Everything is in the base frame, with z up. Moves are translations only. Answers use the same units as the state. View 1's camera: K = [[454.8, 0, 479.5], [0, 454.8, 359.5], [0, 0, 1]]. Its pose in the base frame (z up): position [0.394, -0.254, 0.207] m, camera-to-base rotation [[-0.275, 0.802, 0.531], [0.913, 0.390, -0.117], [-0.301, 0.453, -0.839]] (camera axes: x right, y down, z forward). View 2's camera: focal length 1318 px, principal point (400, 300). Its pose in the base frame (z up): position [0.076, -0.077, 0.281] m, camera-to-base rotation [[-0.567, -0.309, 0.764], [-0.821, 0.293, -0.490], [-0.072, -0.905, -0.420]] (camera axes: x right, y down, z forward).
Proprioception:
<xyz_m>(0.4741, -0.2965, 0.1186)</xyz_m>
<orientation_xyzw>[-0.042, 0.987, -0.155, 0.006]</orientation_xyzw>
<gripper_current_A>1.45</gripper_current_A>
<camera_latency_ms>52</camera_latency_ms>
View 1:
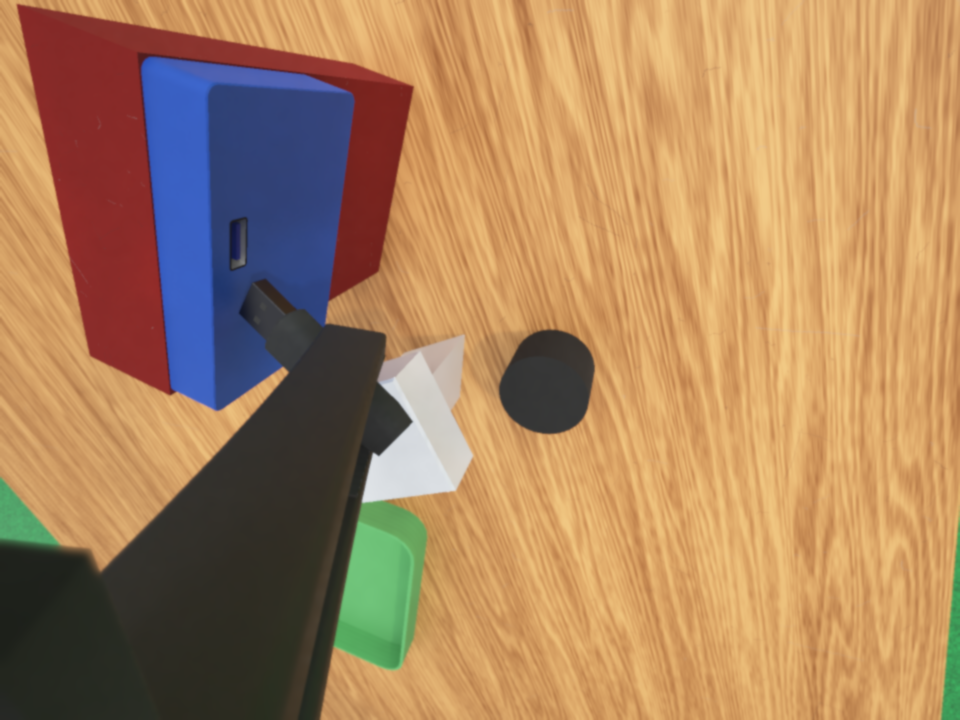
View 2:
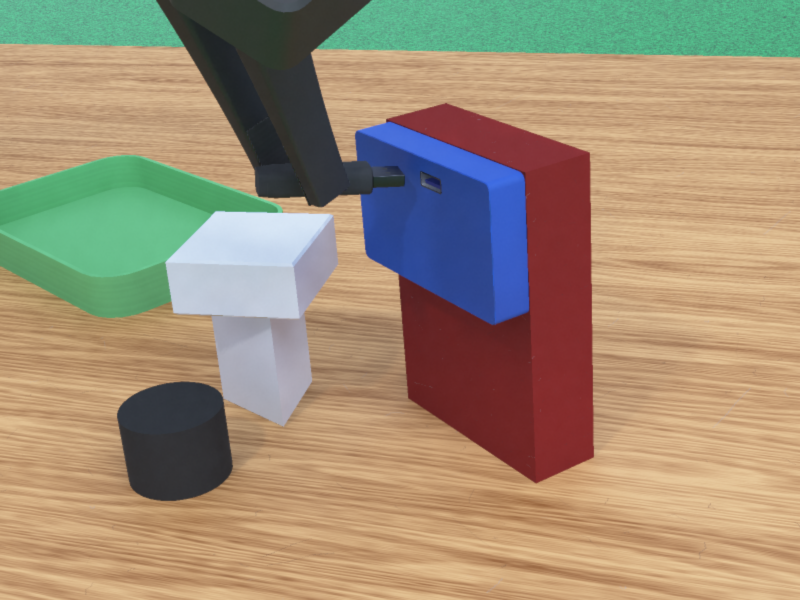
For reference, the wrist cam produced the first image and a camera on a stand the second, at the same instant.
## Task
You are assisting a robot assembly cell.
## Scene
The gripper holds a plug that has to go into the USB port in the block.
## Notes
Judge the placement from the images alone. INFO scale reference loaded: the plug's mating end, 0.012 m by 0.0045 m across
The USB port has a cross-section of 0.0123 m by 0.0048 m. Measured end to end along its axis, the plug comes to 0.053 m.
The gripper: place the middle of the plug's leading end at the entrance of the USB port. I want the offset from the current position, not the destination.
(-0.0125, -0.0043, -0.0005)
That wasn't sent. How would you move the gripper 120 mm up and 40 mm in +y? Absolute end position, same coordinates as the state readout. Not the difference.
(0.4741, -0.2565, 0.2386)
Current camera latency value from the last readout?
52 ms
